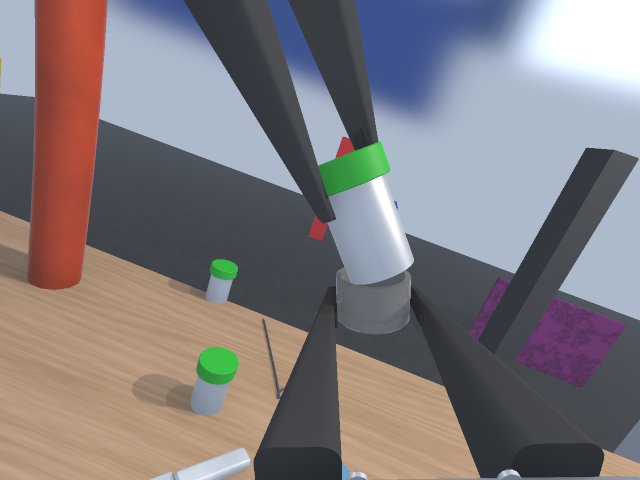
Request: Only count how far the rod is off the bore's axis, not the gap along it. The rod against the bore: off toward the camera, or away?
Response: toward the camera
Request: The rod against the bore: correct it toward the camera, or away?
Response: away
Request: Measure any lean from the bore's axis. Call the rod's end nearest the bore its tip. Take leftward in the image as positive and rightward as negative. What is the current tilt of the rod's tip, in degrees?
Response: -20.0°
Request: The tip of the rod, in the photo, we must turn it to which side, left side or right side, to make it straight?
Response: left
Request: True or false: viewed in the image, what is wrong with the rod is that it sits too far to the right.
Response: True
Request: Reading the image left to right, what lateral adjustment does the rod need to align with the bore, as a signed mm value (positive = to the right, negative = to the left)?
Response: -4.0 mm
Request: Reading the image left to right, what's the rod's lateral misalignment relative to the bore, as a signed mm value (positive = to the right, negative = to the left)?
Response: +4.0 mm
